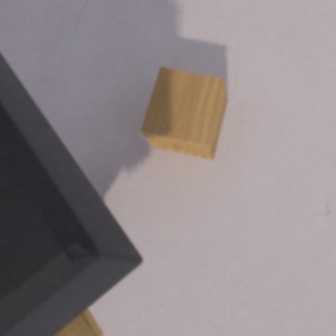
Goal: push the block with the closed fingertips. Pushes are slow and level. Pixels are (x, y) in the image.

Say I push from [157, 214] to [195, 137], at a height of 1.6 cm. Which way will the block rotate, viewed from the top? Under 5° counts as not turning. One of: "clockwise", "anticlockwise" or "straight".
anticlockwise
